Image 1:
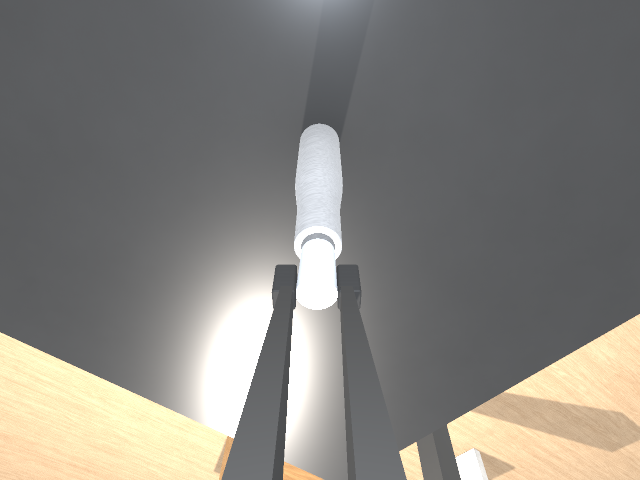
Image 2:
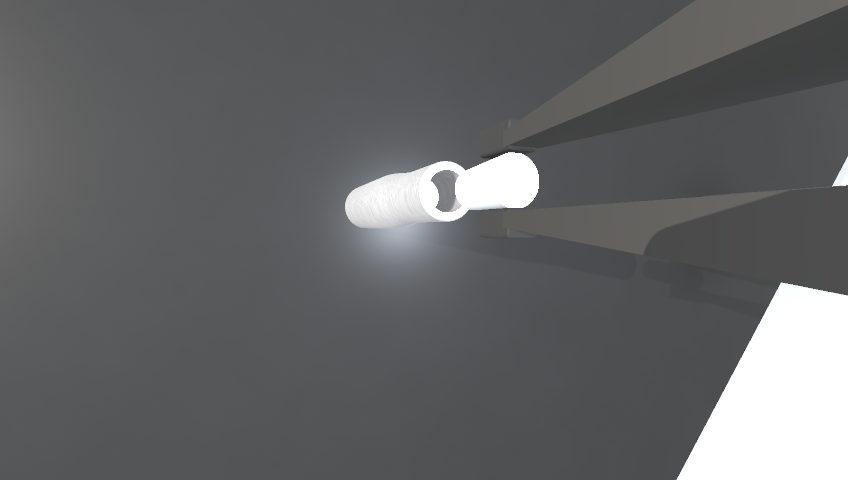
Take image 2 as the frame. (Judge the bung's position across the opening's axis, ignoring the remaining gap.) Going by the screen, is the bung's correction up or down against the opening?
The correction is up on the screen.
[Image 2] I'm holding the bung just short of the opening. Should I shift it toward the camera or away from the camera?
I should shift it toward the camera.
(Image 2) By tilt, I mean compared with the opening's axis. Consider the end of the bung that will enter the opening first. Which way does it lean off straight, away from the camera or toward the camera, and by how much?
Away from the camera, 2°
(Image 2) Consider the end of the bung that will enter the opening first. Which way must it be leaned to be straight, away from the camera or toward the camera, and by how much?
Toward the camera, 2°
